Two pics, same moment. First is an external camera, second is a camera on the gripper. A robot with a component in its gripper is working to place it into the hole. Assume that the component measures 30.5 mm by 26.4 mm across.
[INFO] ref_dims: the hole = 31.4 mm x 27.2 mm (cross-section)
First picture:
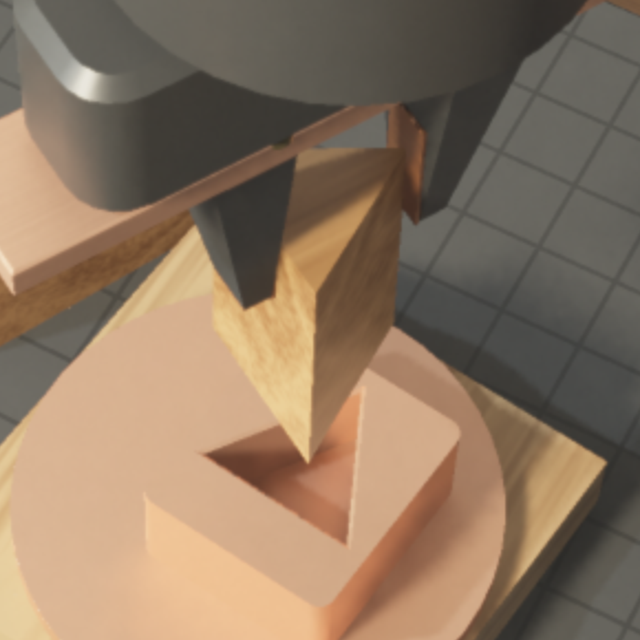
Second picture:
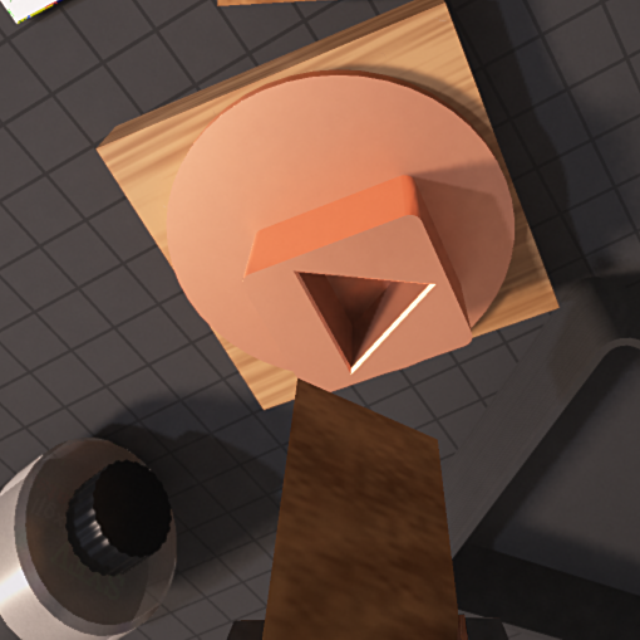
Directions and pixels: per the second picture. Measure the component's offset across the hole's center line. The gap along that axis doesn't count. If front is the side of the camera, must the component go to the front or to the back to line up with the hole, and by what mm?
To the front, 2 mm.
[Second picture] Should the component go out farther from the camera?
No
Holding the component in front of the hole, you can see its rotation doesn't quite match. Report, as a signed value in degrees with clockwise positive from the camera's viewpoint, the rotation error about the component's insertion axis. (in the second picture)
+23 degrees
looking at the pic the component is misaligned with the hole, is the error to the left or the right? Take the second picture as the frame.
to the left
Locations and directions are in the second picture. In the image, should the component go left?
No
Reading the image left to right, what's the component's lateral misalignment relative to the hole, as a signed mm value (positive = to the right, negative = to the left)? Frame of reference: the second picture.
-2 mm
